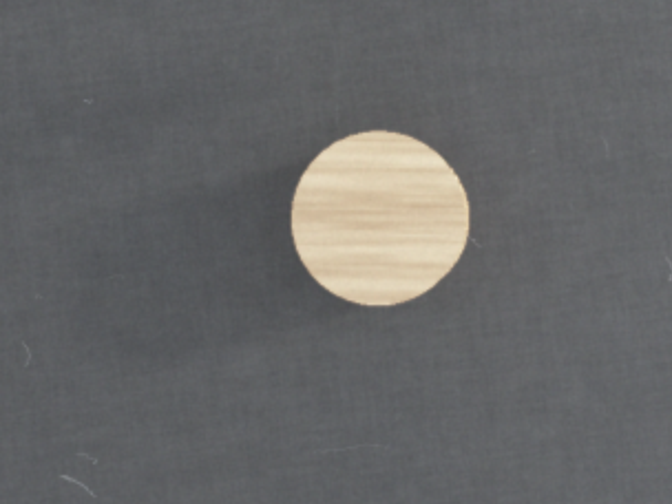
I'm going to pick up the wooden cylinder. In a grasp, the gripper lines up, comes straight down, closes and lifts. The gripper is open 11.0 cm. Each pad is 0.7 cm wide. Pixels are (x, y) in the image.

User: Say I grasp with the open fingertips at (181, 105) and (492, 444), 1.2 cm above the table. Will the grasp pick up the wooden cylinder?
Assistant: No.
